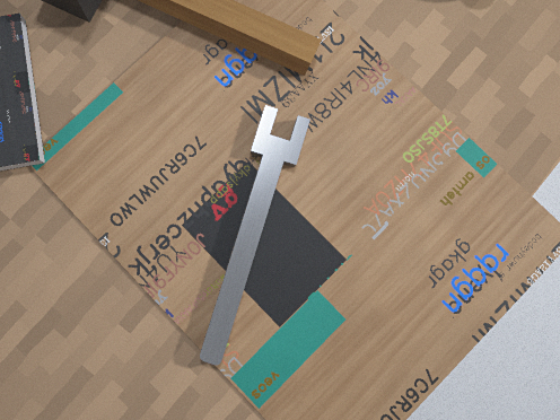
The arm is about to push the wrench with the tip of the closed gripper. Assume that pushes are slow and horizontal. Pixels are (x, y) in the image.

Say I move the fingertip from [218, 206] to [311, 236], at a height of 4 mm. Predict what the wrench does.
It slides, and turns clockwise by about 20° (seen from above).
